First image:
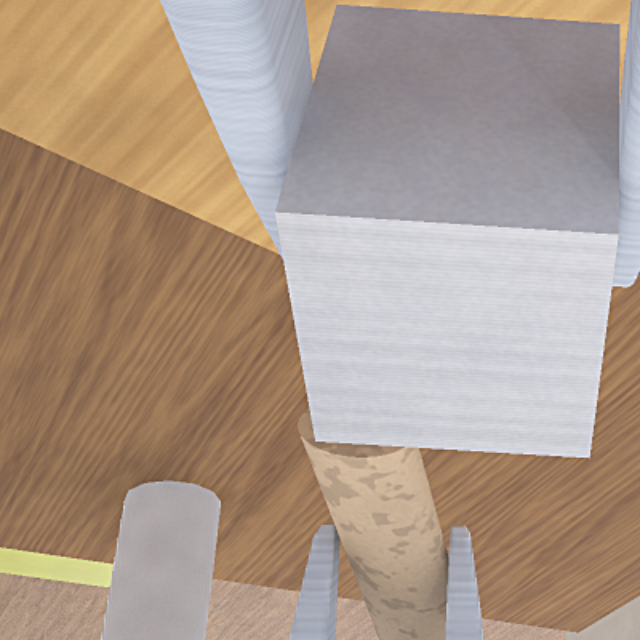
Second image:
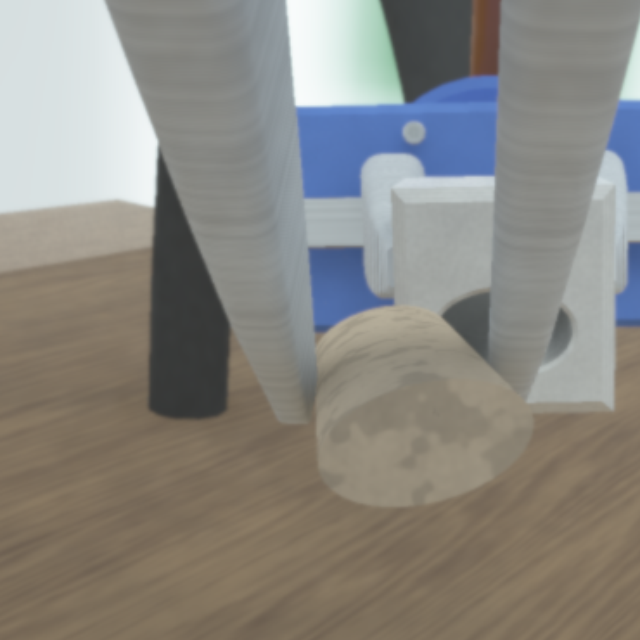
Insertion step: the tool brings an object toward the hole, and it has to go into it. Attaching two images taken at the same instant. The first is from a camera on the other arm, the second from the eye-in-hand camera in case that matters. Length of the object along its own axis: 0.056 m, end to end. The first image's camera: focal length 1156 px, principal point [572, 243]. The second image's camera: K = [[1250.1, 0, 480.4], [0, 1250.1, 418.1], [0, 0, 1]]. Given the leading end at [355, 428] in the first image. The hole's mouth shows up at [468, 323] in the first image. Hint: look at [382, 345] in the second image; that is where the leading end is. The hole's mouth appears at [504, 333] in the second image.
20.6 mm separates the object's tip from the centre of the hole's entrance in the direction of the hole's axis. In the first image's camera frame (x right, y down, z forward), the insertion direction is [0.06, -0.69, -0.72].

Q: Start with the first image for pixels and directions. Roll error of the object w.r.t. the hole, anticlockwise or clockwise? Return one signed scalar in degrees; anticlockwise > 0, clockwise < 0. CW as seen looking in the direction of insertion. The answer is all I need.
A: 12
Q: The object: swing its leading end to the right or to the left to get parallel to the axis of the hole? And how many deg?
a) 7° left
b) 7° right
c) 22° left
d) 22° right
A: b
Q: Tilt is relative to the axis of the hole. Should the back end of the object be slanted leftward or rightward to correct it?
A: It should be slanted leftward.
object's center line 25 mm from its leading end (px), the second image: [397, 378]
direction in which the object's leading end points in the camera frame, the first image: [-0.07, -0.72, -0.69]
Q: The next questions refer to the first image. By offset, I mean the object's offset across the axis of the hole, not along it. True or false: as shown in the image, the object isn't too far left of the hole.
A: False
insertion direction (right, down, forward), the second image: [0.00, -0.23, 0.97]
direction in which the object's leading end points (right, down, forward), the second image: [-0.13, -0.18, 0.97]
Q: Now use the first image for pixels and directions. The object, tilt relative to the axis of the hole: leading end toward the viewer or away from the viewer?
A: away
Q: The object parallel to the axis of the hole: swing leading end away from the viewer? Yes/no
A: no
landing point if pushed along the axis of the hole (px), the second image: [393, 319]
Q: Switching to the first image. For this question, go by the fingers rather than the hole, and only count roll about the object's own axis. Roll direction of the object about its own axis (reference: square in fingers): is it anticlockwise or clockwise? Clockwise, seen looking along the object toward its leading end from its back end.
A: anticlockwise
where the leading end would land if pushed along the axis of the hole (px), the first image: [342, 328]
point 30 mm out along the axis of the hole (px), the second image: [510, 376]
